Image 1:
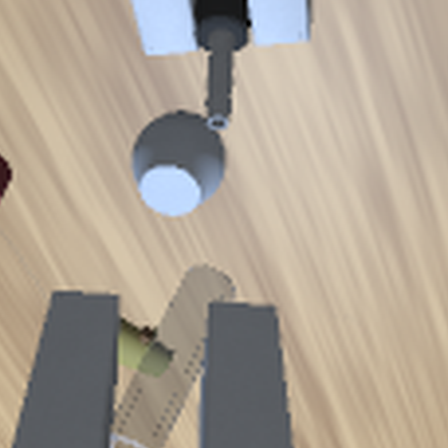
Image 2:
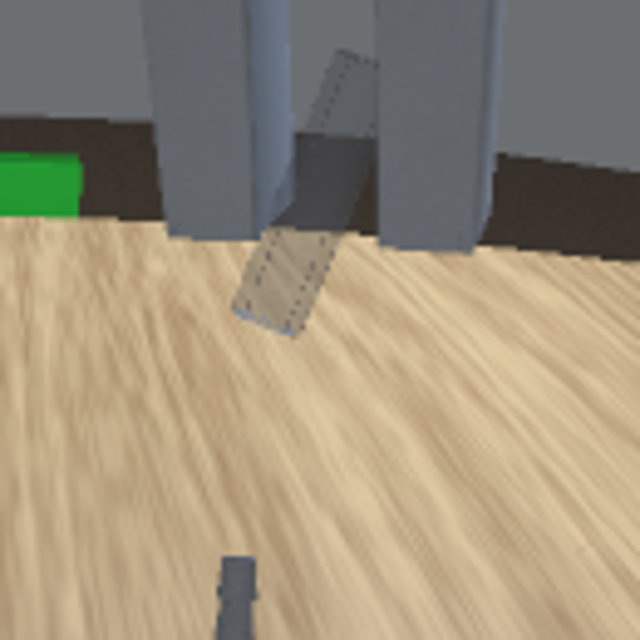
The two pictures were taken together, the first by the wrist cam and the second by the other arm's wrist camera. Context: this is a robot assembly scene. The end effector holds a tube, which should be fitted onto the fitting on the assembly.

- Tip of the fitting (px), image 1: (217, 123)
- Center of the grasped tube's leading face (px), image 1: (211, 281)
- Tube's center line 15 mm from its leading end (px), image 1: (172, 361)
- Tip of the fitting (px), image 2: (239, 557)
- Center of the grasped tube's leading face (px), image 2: (264, 323)
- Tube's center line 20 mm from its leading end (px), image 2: (335, 152)
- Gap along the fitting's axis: 25 mm
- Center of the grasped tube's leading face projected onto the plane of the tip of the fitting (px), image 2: (250, 549)
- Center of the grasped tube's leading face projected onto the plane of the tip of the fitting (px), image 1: (217, 149)
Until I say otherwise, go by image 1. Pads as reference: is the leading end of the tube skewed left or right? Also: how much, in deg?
20° right
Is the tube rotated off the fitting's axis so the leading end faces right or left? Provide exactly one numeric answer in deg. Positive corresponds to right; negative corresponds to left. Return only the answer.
20
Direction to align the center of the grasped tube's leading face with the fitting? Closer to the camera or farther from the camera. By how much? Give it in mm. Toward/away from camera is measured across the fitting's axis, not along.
7 mm closer
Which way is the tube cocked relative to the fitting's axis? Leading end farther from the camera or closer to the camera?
Farther
